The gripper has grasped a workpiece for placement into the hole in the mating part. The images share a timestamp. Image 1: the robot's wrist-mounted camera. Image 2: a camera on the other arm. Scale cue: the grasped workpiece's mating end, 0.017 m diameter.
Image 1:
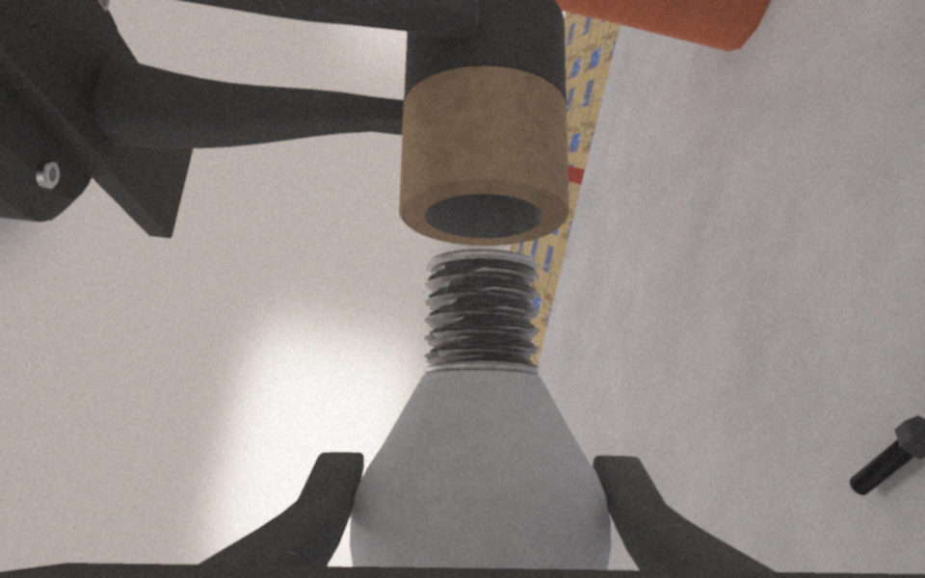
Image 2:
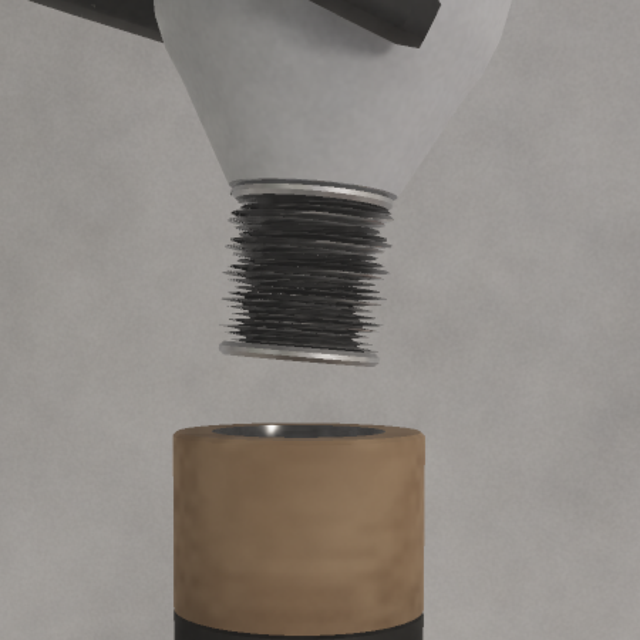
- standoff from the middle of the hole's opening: 7.2 mm
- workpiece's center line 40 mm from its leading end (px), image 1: (479,545)
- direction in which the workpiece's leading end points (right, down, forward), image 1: [0.01, -0.98, 0.22]
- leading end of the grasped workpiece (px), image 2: (298,360)
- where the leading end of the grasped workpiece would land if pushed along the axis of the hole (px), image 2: (298,430)
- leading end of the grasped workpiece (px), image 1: (482,262)
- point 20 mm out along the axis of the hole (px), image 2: (298,232)
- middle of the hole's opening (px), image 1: (483,217)
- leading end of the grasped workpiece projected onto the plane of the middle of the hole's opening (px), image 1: (483,217)
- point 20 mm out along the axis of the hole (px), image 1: (482,347)
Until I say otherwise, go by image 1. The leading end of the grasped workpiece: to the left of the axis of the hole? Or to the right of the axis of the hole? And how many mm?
left, 0.1 mm
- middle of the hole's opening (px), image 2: (298,430)
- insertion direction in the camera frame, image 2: [0.00, 1.00, 0.07]
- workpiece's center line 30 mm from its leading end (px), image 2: (324,60)
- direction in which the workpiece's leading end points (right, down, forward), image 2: [-0.08, 0.99, 0.06]
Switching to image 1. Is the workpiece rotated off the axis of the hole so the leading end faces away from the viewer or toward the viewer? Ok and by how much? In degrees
toward, 5 degrees
